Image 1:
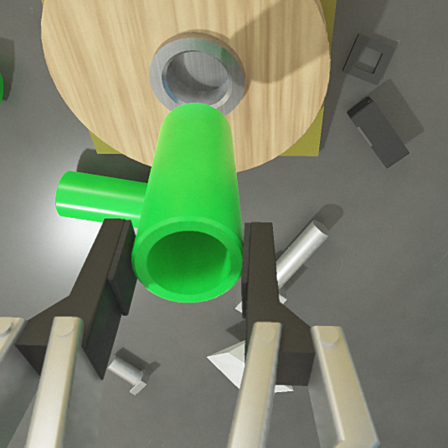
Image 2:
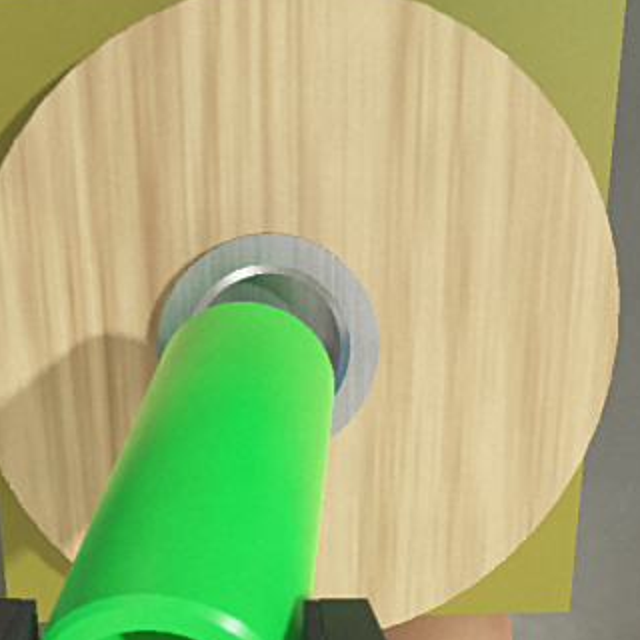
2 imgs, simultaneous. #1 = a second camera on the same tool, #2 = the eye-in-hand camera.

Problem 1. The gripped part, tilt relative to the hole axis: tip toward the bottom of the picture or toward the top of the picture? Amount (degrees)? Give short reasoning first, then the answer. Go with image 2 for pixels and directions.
Tip at (245, 386)
50 mm back along its center line: (208, 526)
If it were straight, that would be at (246, 448)
The difference has a component of 82.4 px toward the bottom of the picture
At about 6.36 px/mm, that's 82.4 / 6.36 = 13.0 mm
Its rear end leans asin(13.0 / 50) = 15° that way, so its tip points toward the top of the picture
Answer: up, 15°
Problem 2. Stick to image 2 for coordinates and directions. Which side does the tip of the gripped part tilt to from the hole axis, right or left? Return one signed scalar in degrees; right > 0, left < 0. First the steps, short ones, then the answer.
Tip at (245, 386)
50 mm back along its center line: (208, 526)
If it were straight, that would be at (246, 448)
The difference has a component of 37.9 px left
At about 6.58 px/mm, that's 37.9 / 6.58 = 5.8 mm
Its rear end leans asin(5.8 / 50) = 7° that way, so its tip points right
Answer: 7
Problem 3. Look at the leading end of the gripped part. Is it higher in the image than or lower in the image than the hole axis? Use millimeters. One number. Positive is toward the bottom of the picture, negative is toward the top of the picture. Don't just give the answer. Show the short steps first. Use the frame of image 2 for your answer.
Tip at (245, 386), hole at (267, 350)
Gap along the axis ≈ 46.2 mm
Pushed straight in, it lands at (245, 350)
Its miss has a component of 0.3 px toward the bottom of the picture
Scale that way ≈ 4.34 px/mm
Offset = 0.3 / 4.34 = 0.1 mm
Answer: 0.1
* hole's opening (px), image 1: (197, 82)
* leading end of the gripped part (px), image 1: (196, 137)
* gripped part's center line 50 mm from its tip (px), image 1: (193, 191)
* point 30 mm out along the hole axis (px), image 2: (271, 372)
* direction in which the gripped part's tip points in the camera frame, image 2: [0.13, -0.58, 0.80]
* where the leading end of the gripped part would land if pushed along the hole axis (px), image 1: (206, 82)
